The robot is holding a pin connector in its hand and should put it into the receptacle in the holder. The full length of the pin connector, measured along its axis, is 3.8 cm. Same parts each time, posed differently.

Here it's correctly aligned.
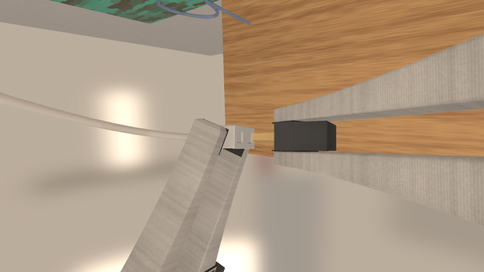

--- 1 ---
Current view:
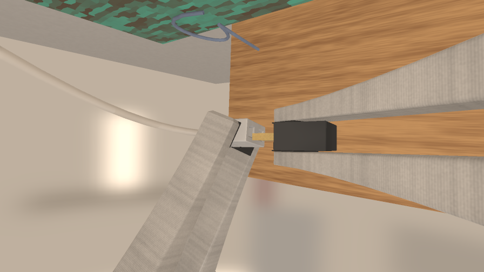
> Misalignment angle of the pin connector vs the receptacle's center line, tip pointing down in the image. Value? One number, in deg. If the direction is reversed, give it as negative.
0
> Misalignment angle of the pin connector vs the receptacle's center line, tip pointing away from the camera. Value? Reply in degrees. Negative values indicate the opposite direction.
+1
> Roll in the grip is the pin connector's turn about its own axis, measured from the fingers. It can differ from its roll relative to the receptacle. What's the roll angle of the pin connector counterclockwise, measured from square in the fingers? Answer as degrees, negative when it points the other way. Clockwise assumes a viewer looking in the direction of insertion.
0
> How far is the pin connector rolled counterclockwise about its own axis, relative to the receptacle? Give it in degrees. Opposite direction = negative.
+7
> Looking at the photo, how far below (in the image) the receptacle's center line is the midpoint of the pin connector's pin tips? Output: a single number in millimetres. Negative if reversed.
+2
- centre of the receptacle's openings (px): (256, 133)
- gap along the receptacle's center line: 2 mm

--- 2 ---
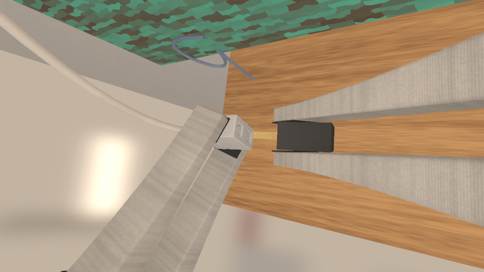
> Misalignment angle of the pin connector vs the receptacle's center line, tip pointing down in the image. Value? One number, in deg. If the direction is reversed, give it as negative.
-2
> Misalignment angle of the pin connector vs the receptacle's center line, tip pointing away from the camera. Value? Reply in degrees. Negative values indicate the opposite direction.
-4
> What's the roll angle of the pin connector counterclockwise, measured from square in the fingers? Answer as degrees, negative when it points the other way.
0
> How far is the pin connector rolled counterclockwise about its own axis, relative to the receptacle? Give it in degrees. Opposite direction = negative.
+16
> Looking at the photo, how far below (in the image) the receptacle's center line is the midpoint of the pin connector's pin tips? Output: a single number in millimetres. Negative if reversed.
+1
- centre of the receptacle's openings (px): (244, 133)
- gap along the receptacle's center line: 7 mm

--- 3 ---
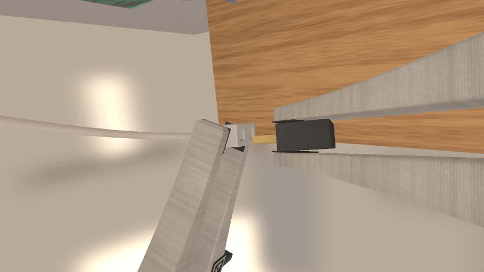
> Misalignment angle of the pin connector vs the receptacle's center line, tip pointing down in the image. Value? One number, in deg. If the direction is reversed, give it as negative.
+3
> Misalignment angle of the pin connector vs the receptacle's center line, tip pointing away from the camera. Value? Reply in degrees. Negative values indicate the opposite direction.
-3
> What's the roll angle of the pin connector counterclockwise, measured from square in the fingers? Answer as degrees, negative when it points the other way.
0
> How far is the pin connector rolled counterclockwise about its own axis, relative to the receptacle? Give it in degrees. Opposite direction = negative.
-6
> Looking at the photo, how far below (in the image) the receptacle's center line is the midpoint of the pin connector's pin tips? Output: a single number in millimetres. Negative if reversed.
+3
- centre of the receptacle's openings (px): (246, 134)
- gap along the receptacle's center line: 8 mm

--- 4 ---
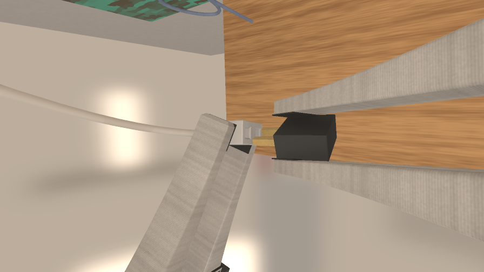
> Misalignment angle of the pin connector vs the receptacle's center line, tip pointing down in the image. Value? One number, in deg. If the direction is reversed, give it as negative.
-1
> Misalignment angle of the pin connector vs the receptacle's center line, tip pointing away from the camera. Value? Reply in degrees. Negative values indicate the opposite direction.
0
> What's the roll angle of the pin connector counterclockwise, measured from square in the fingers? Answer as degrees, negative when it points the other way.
+28
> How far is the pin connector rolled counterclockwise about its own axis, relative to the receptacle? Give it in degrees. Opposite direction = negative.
+28
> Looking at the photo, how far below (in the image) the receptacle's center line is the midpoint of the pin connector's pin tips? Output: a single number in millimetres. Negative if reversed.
+2
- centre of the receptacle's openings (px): (253, 133)
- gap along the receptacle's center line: 2 mm

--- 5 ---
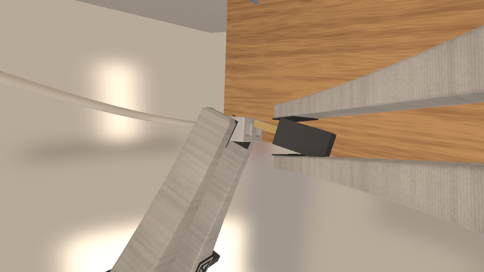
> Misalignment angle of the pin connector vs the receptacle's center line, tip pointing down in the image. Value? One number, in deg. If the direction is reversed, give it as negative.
-13
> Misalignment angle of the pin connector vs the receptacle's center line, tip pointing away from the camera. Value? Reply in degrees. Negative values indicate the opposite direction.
-3
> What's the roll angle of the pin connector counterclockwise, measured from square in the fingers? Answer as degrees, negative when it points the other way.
+1
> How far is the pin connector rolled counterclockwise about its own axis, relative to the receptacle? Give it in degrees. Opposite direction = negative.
-2
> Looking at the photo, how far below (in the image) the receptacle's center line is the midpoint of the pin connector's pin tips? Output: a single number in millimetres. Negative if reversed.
-3
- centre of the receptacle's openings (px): (254, 130)
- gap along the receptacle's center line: 1 mm

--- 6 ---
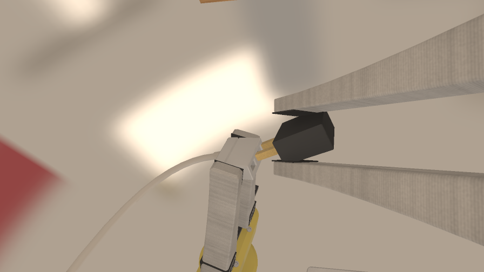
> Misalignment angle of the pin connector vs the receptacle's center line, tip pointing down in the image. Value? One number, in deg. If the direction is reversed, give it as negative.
+21
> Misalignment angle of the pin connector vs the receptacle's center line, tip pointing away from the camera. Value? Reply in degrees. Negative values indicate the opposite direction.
+4
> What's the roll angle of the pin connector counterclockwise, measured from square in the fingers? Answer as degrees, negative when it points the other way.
+28
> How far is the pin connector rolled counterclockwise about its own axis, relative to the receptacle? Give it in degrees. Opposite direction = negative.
-16
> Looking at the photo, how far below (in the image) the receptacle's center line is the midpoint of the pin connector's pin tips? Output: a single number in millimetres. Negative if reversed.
-4
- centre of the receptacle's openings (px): (257, 158)
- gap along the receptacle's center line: 8 mm

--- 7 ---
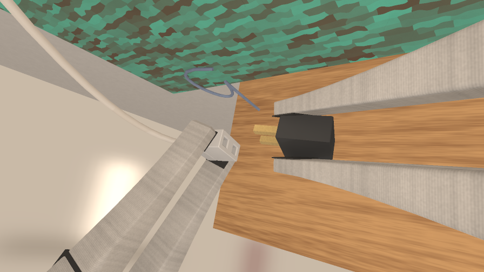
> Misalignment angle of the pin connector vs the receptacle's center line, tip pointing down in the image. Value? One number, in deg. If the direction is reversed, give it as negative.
-5
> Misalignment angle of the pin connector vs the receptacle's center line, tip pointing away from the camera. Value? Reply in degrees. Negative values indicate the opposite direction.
-5
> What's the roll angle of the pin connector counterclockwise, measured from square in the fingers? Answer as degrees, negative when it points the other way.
-25
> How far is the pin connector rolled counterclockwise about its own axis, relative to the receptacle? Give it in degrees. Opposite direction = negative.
-1
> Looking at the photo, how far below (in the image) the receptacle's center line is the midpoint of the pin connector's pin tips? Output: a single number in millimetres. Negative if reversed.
-7
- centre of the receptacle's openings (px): (230, 146)
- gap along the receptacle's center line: 26 mm
